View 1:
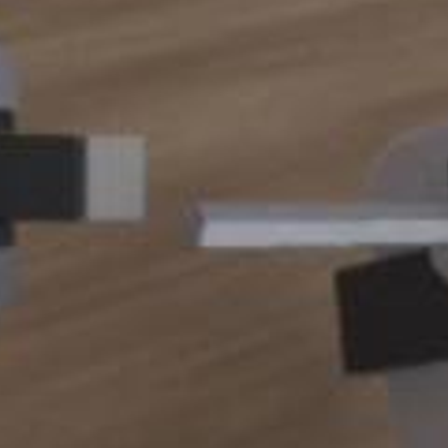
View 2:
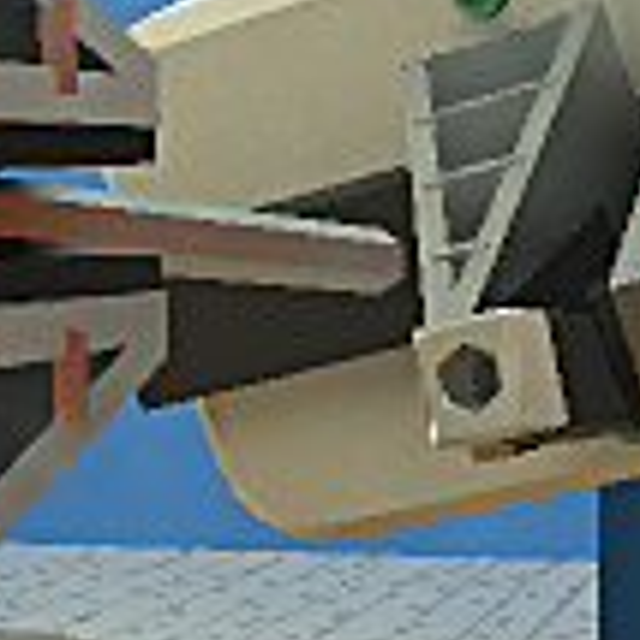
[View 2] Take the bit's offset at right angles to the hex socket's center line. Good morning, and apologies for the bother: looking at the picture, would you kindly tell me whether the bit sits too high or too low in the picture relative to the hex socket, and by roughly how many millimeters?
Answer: Too high, by 7 mm
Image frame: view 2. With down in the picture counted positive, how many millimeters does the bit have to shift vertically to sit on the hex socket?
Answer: 7 mm
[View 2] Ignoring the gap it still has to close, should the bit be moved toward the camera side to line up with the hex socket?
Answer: Yes
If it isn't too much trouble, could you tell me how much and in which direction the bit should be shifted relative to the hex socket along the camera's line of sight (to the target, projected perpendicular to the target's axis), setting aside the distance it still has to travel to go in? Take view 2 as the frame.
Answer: 6 mm toward the camera
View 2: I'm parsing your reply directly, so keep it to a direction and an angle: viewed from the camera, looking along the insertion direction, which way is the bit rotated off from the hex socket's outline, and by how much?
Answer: clockwise 13°
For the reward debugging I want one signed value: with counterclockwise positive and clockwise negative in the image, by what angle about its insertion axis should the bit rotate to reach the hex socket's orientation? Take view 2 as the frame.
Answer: 13°
